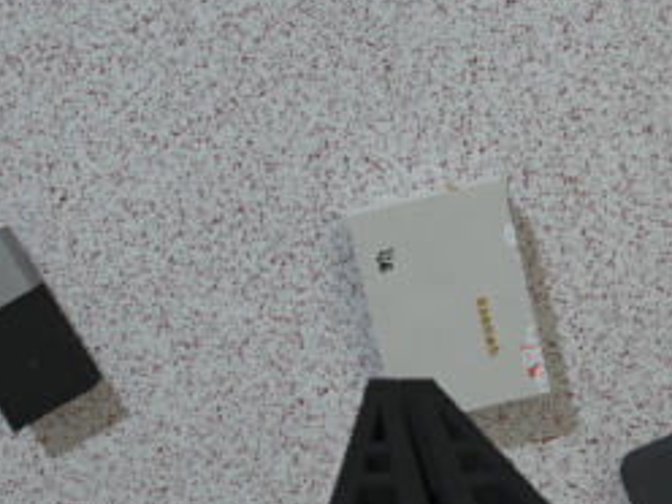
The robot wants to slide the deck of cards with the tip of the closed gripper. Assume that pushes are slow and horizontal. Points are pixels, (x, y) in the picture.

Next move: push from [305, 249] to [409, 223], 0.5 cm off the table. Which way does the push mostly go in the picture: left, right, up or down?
right

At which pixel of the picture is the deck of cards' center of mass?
[446, 299]

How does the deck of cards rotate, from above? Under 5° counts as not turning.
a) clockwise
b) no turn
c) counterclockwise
a
